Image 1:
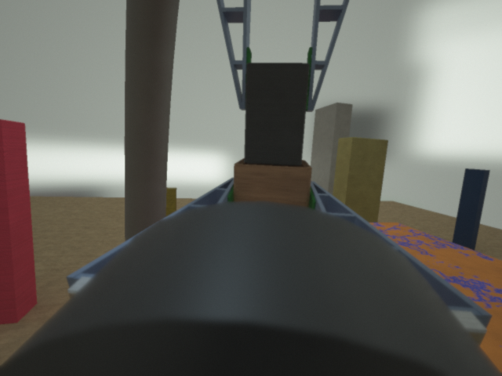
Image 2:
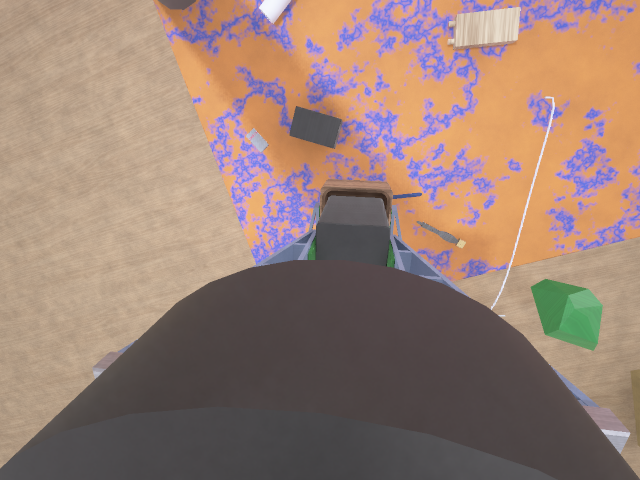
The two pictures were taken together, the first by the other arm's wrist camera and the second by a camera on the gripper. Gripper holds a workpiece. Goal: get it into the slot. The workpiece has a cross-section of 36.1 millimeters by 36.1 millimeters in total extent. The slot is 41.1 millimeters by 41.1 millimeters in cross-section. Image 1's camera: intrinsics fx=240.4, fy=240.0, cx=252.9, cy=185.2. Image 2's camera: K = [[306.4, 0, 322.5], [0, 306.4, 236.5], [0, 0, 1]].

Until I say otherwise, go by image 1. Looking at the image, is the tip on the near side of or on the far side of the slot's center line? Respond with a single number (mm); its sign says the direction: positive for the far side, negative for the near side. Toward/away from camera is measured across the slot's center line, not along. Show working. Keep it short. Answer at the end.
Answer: Image 1: tip at (273, 161), slot at (273, 161)
Image 2: tip at (354, 222), slot at (354, 222)
Let g be the gap along the axis, d the offset away from image 1's camera, and s the offset to the right in image 1
s ≈ -0.2 mm
In image 1 it looks 0.3 mm out along the axis: 0.99 g + 0.11 d = 0.3
In image 2 it looks 0.4 mm out along the axis: 0.3 g - 0.95 d - 0.05 s = 0.4
Solving: g = 0.3 mm, d = -0.3 mm
Answer: -0.3

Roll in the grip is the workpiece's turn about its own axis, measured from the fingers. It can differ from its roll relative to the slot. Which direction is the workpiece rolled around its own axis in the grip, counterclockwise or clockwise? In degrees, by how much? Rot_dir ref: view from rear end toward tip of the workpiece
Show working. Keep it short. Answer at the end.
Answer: Across its tip, its midline runs from (248, 160) to (299, 162)
Square in the fingers, that would run from (248, 160) to (299, 162)
So it's rolled about 0°
Answer: 0°
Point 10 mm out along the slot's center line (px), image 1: (274, 147)
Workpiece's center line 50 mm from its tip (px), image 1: (277, 83)
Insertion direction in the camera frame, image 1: [-0.03, 0.98, 0.21]
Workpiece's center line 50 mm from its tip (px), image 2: (351, 252)
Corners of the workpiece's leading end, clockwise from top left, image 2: (329, 195), (382, 198), (378, 248), (327, 245)
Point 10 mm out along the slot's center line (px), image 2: (353, 226)
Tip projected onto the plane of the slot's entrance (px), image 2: (354, 222)
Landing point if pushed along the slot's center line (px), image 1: (273, 161)
